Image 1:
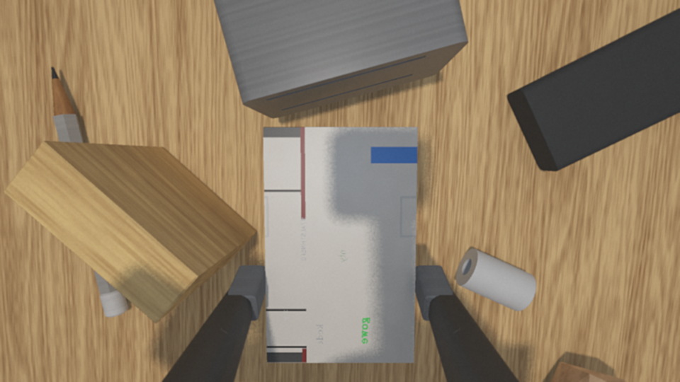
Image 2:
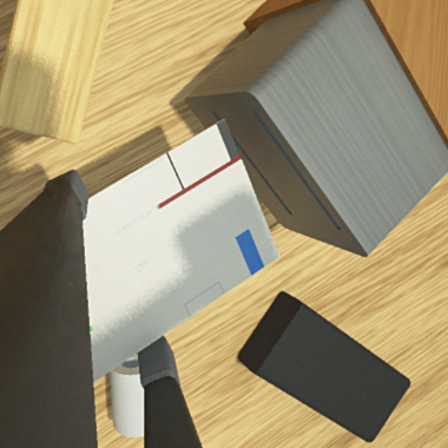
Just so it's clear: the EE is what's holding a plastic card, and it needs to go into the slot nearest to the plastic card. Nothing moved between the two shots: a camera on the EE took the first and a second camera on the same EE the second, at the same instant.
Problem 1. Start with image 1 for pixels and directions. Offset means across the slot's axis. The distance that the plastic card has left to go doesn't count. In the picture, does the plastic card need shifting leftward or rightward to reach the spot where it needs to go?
It needs shifting rightward.
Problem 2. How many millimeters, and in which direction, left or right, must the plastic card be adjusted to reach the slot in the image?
5.6 mm, right
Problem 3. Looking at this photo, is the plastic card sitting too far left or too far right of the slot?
It's sitting too far left.
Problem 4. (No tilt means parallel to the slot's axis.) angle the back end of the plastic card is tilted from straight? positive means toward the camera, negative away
+2°
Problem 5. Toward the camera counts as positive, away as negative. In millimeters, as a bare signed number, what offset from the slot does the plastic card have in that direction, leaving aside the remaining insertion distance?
-3.0
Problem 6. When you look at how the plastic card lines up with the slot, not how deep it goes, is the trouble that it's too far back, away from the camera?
Yes
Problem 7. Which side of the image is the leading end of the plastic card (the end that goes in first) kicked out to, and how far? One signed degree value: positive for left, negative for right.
-14°
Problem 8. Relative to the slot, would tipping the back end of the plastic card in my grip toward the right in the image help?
Yes
